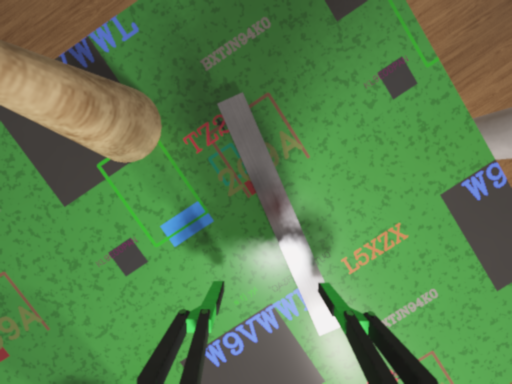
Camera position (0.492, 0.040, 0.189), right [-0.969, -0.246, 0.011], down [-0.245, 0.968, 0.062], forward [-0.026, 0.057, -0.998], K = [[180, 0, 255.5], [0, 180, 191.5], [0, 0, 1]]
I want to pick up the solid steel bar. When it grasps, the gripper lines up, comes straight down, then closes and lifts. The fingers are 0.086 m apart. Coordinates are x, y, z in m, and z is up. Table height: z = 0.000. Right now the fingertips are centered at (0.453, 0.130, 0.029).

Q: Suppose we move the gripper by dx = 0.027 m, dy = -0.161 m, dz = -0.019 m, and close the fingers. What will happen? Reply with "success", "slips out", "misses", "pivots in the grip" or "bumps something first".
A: bumps something first

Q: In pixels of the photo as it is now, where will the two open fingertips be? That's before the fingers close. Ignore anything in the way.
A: (240, 112) and (328, 114)

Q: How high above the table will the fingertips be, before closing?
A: 0.010 m

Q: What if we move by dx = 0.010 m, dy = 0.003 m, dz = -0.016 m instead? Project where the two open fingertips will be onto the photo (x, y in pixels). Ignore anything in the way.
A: (216, 277) and (301, 278)

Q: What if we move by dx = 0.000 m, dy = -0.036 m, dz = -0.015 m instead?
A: (235, 243) and (322, 244)
